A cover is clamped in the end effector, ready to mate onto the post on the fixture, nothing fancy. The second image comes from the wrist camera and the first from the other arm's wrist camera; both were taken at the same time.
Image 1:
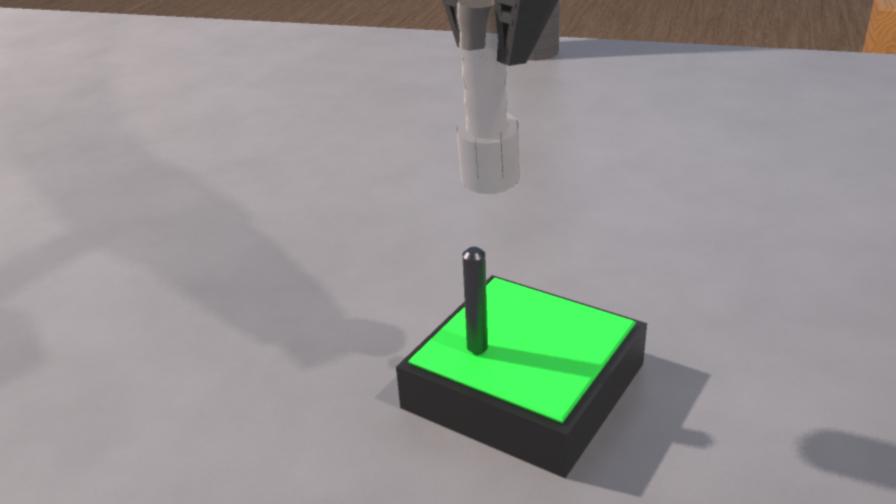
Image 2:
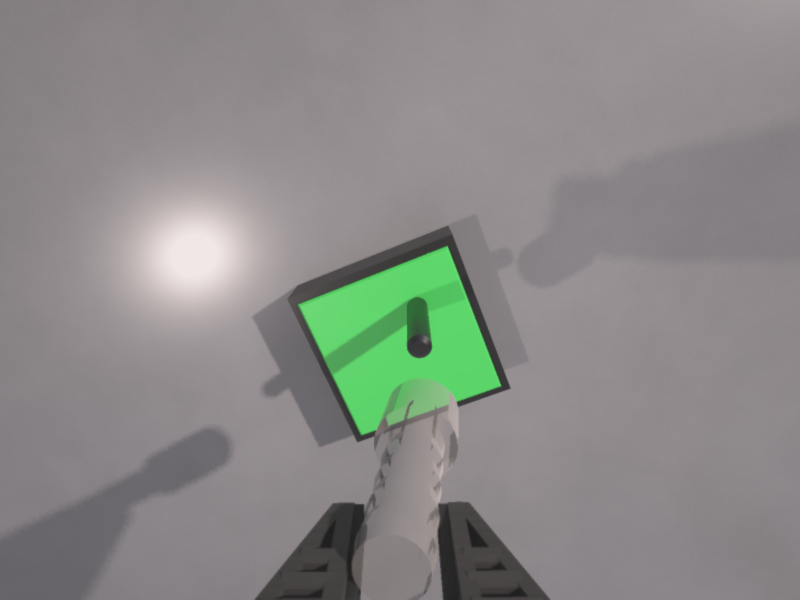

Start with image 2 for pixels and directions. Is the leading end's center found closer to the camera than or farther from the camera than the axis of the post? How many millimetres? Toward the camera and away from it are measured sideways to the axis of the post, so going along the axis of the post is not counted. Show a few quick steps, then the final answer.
Image 2: leading end at (421, 412), post at (419, 348)
Image 1: leading end at (490, 176), post at (473, 250)
Let g be the gap along the axis, d the offset away from image 2's camera, and s the offset to the right in image 2
s ≈ -0.3 mm
In image 2 it looks 16.2 mm out along the axis: 0.38 g + 0.92 d = 16.2
In image 1 it looks 22.7 mm out along the axis: 0.85 g + 0.33 d + 0.41 s = 22.7
Solving: g = 23.8 mm, d = 7.8 mm
So: 7.8 mm farther
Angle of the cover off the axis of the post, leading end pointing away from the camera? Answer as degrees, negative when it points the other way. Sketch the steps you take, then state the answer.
If it were straight, the cover would be seen about 29° from end-on
It's seen about 23° from end-on
Its back end leans 29 - 23 = 6° closer to the camera, so its leading end points farther from the camera
So: 6
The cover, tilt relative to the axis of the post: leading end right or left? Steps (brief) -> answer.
Leading end at (421, 412)
50 mm back along its center line: (398, 535)
If it were straight, that would be at (429, 566)
The difference has a component of 29.6 px left
At about 6.19 px/mm, that's 29.6 / 6.19 = 4.8 mm
Its back end leans asin(4.8 / 50) = 6° that way, so its leading end points right
So: right
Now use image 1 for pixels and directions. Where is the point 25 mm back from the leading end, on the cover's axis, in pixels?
(486, 107)
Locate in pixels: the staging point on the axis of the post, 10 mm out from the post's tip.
(472, 223)
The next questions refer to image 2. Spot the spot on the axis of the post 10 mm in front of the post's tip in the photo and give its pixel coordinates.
(420, 362)
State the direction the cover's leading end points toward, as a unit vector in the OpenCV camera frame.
[0.12, -0.18, 0.98]
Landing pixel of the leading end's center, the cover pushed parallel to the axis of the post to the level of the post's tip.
(419, 372)
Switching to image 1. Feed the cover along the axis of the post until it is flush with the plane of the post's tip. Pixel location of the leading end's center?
(492, 242)
